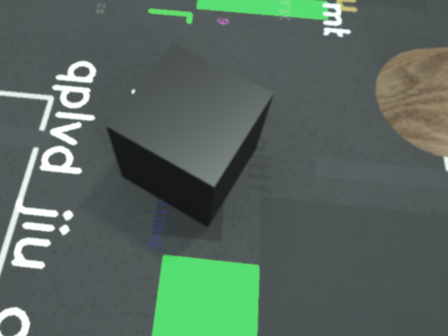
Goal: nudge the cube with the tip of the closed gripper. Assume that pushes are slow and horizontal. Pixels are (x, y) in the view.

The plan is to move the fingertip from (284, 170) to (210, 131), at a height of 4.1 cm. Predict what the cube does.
It slides along with almost no turn.
